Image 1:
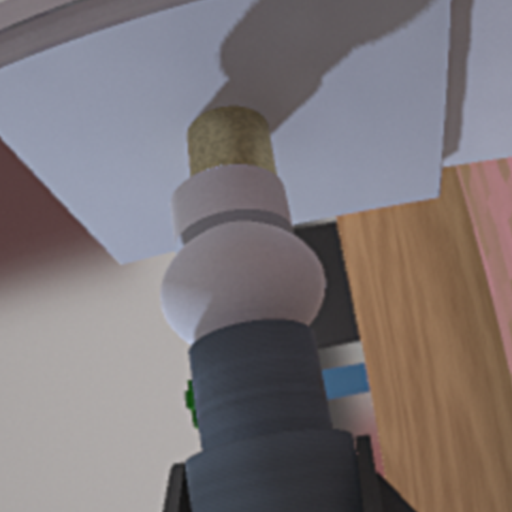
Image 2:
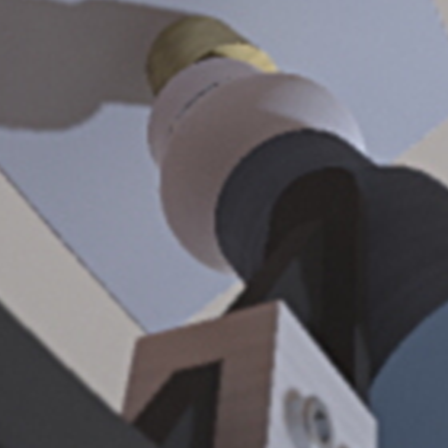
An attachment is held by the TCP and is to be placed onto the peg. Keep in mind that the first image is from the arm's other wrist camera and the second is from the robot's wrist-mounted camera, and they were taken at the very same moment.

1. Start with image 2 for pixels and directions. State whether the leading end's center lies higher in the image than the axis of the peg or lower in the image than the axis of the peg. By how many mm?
lower, 3.0 mm
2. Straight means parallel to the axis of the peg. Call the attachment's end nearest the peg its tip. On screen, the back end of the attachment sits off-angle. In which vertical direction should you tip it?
Down
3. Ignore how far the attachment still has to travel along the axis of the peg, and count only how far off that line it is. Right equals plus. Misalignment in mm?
-3.9 mm
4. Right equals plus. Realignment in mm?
3.9 mm
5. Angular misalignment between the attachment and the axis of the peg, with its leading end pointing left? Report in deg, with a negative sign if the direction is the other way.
-1
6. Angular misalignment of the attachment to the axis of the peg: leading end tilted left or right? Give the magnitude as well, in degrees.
right, 1°
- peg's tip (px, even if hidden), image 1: [236, 197]
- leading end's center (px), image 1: [227, 198]
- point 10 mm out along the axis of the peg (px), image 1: [241, 238]
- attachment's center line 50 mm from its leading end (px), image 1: [267, 442]
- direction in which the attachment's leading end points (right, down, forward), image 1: [-0.16, -0.95, 0.28]
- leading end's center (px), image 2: [215, 126]
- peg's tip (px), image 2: [230, 97]
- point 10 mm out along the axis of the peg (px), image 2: [253, 119]
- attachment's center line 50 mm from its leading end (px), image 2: [357, 273]
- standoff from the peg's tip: 3.0 mm
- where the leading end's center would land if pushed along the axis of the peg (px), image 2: [209, 119]
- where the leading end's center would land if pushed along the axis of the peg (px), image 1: [226, 186]
